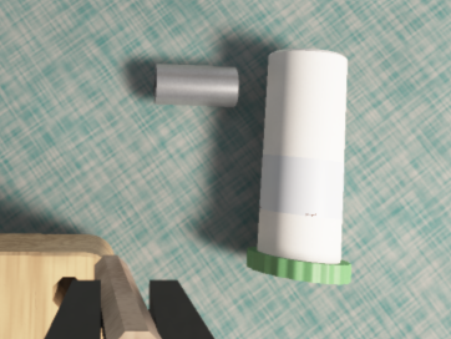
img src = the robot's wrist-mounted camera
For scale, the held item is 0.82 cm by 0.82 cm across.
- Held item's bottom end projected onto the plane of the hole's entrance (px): [110, 262]
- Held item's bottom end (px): [110, 272]
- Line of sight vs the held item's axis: 11°
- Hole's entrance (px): [68, 293]
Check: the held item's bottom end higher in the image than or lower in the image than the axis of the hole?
Higher
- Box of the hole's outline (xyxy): [52, 276, 84, 310]
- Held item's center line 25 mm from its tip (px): [117, 296]
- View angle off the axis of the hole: 12°
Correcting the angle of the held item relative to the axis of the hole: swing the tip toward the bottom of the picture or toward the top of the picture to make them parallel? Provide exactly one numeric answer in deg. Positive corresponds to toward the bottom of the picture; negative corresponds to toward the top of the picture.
+1
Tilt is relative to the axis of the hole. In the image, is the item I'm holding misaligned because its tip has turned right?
No
